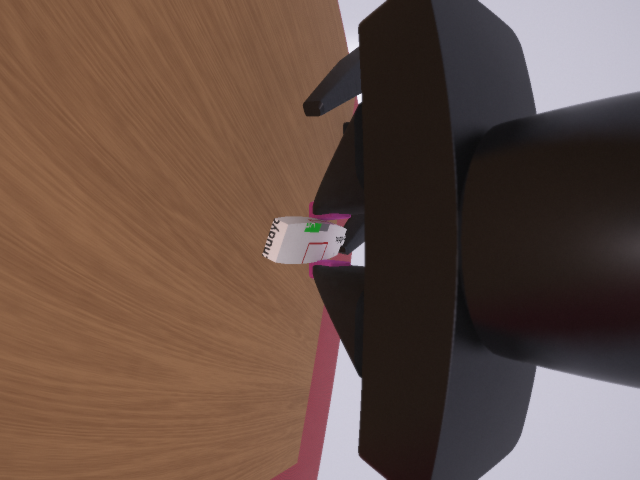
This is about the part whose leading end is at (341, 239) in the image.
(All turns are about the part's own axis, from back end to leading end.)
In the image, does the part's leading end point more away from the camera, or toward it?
Away
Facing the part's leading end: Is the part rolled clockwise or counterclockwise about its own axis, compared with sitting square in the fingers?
Counterclockwise
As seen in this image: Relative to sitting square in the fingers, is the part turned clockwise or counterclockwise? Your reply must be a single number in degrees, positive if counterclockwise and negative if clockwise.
-22
